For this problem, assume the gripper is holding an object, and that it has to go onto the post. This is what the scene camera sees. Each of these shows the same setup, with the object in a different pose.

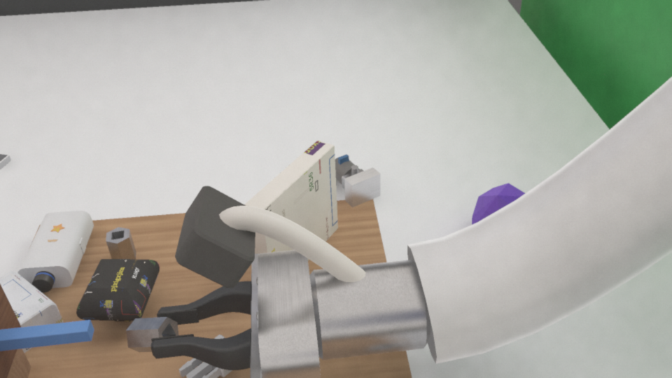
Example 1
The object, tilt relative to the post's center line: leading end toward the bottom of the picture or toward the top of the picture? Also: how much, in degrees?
3° up
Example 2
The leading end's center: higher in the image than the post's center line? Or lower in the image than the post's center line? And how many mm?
6.2 mm lower
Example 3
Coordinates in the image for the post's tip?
[90, 330]
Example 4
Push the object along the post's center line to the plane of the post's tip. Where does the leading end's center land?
[94, 340]
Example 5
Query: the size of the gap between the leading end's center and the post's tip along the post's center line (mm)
26.2

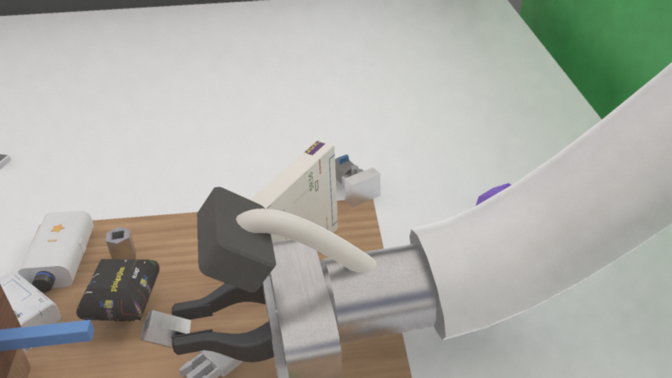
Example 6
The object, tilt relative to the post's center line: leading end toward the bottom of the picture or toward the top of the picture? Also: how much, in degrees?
21° up
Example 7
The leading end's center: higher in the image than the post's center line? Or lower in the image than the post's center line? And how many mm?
0.6 mm lower
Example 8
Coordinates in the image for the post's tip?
[90, 330]
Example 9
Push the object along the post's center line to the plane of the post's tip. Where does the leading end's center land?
[90, 331]
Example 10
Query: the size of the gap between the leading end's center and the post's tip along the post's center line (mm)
34.1

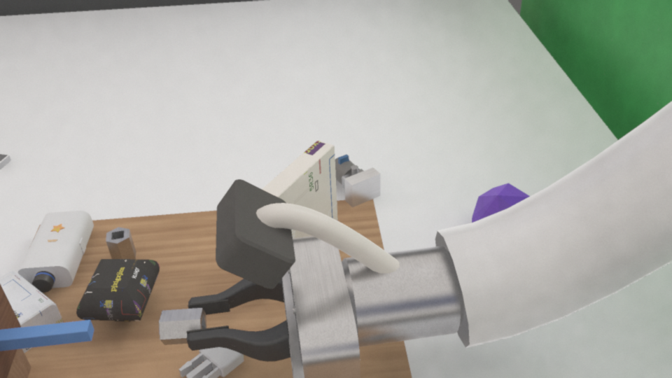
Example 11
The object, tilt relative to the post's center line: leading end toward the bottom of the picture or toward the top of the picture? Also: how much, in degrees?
2° up
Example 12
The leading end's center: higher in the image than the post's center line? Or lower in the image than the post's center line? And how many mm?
3.3 mm lower
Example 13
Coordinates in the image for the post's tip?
[90, 330]
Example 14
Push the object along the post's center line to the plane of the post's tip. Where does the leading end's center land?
[88, 336]
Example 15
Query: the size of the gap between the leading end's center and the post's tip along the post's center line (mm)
44.7

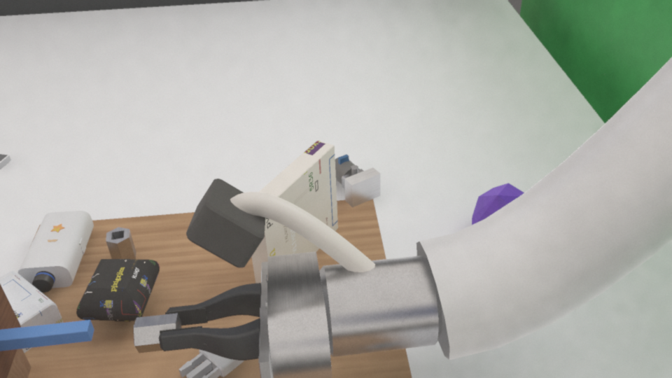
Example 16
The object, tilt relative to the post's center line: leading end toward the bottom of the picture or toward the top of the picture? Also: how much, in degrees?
0°
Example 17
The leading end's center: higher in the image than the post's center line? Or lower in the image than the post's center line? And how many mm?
6.1 mm lower
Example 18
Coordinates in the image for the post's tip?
[90, 330]
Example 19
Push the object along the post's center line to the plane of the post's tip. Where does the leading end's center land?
[87, 340]
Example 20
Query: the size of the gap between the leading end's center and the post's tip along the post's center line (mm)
30.0

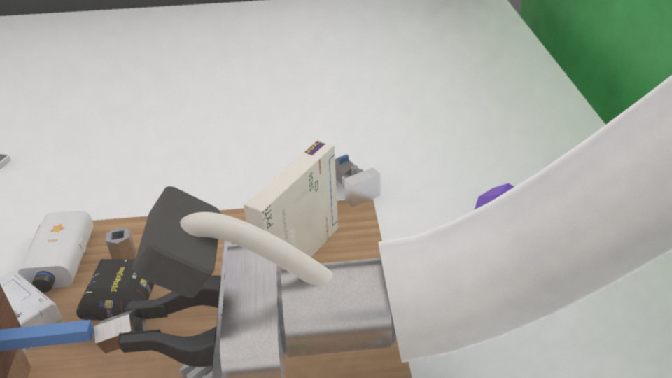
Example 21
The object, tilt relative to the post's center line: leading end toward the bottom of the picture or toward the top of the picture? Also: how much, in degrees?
12° down
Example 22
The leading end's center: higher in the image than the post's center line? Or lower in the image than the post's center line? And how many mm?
5.0 mm lower
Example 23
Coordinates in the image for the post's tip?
[90, 330]
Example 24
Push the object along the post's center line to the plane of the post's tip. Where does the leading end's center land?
[94, 338]
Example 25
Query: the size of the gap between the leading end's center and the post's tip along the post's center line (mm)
5.7

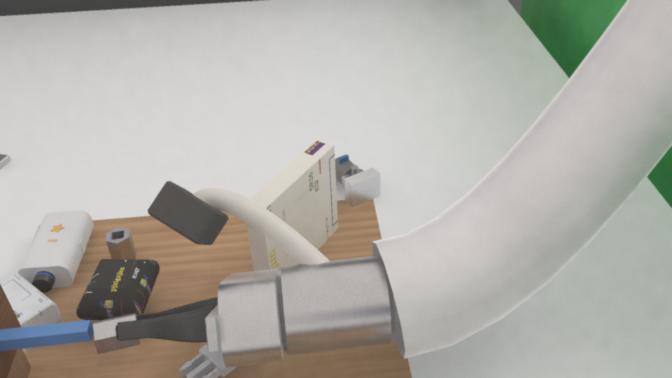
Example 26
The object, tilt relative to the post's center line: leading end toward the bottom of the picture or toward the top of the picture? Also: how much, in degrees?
7° down
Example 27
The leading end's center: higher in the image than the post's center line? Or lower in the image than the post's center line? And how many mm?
4.9 mm lower
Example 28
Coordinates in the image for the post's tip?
[90, 330]
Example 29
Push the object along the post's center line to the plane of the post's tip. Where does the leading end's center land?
[89, 338]
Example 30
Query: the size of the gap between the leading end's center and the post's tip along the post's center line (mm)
4.0

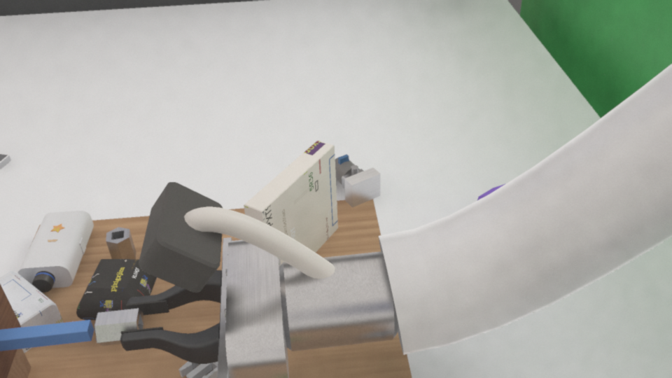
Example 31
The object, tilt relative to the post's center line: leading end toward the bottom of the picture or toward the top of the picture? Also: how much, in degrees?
0°
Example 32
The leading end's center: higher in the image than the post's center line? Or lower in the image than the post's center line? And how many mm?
0.0 mm
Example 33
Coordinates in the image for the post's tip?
[90, 330]
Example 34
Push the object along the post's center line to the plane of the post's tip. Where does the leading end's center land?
[90, 330]
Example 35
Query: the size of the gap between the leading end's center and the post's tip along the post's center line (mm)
5.4

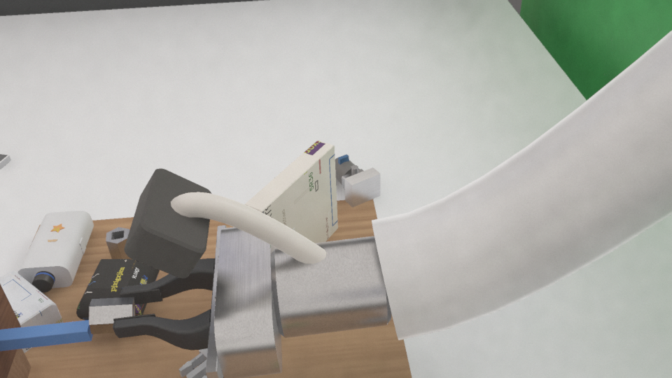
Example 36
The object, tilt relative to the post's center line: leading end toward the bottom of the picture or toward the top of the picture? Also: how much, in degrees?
3° up
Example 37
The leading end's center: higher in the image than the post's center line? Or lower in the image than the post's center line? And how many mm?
8.3 mm higher
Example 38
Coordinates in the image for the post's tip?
[90, 330]
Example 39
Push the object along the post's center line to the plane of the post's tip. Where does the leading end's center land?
[88, 316]
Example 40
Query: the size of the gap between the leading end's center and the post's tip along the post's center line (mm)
1.9
